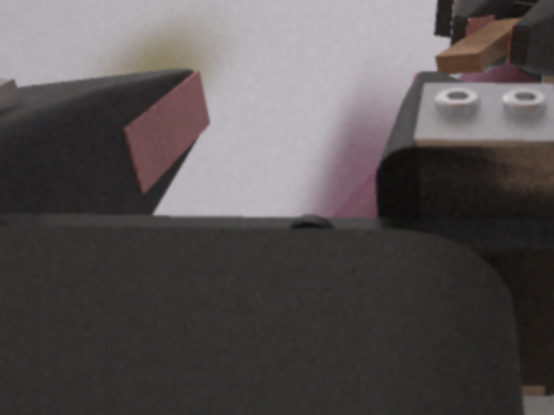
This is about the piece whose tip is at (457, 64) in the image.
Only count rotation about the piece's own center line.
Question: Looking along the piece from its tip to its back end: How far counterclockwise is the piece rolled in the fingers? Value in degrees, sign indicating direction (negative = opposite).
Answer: 13.6
